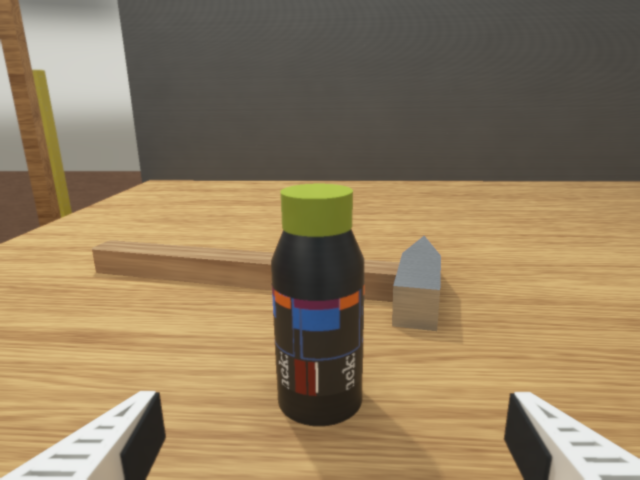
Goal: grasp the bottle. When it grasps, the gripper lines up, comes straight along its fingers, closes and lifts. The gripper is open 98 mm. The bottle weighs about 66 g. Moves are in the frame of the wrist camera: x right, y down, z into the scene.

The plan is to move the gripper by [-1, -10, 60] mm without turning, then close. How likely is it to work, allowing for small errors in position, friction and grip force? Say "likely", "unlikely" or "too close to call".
likely

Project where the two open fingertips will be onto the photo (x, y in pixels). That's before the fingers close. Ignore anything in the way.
[209, 337] and [443, 336]

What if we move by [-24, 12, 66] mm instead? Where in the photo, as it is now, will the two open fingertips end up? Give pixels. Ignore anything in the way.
[160, 384] and [387, 385]

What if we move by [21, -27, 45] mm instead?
[256, 300] and [512, 300]

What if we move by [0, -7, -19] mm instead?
[137, 415] and [538, 416]

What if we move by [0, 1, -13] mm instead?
[146, 436] and [526, 438]

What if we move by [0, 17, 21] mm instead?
[184, 441] and [480, 442]

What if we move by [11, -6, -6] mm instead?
[196, 400] and [555, 401]

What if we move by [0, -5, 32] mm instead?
[194, 367] and [468, 367]
